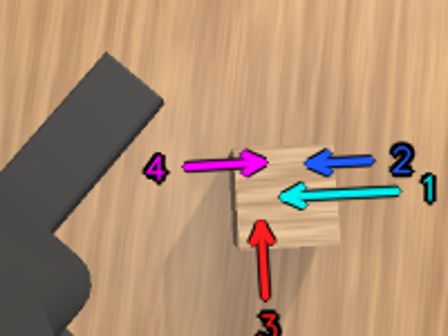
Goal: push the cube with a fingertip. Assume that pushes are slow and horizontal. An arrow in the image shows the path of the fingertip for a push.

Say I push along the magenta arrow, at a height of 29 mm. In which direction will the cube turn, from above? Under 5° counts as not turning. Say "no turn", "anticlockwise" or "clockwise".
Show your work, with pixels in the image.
The push goes from [186, 166] to [262, 162].
In the image, it goes mostly right.
The center of mass is at [280, 196].
The push's line passes above the center of mass.
Pushing right, above the center of mass, turns it clockwise.
Answer: clockwise
